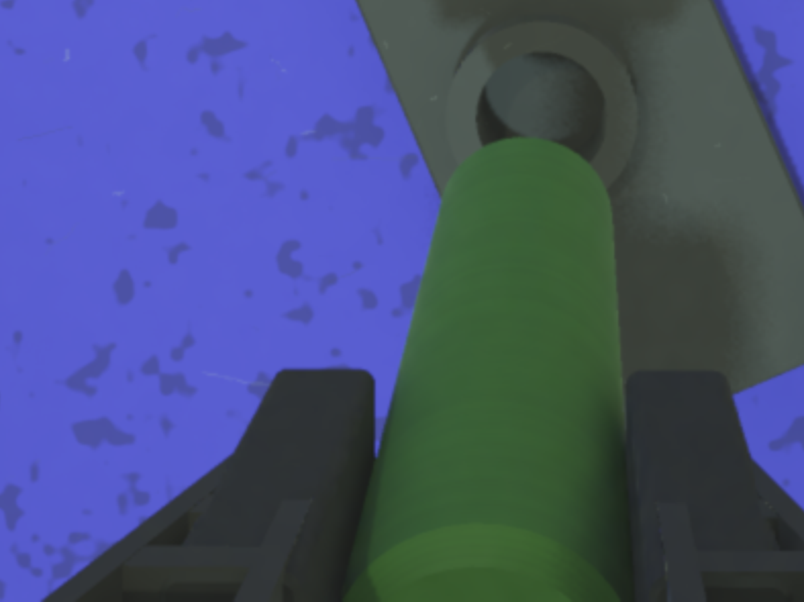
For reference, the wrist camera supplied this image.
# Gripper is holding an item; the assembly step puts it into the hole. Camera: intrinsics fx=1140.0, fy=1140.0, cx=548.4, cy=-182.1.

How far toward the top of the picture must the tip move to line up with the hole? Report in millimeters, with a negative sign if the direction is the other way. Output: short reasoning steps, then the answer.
Tip at (526, 212), hole at (541, 117)
Gap along the axis ≈ 59.7 mm
Pushed straight in, it lands at (538, 111)
Its miss has a component of 6.1 px toward the top of the picture
Scale that way ≈ 5.11 px/mm
Offset = 6.1 / 5.11 = 1.2 mm
So: -1.2

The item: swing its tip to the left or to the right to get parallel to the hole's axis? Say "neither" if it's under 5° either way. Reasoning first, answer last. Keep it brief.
Tip at (526, 212)
50 mm back along its center line: (503, 451)
If it were straight, that would be at (506, 378)
The difference has a component of 3.4 px to the left
At about 9.94 px/mm, that's 3.4 / 9.94 = 0.3 mm
Its back end leans asin(0.3 / 50) = 0° that way
So: neither

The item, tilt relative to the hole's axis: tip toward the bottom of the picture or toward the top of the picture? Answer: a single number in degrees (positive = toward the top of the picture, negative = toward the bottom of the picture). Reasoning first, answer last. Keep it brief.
Tip at (526, 212)
50 mm back along its center line: (503, 451)
If it were straight, that would be at (506, 378)
The difference has a component of 75.8 px toward the bottom of the picture
At about 10.01 px/mm, that's 75.8 / 10.01 = 7.6 mm
Its back end leans asin(7.6 / 50) = 9° that way, so its tip points toward the top of the picture
So: +9
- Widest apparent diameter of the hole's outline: 132 px
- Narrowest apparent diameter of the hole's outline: 130 px
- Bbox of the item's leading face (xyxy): [454, 144, 597, 279]
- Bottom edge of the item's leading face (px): (526, 279)
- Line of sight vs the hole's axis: 14°
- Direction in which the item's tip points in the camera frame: [0.03, -0.14, 0.99]
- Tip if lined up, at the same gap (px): (530, 221)
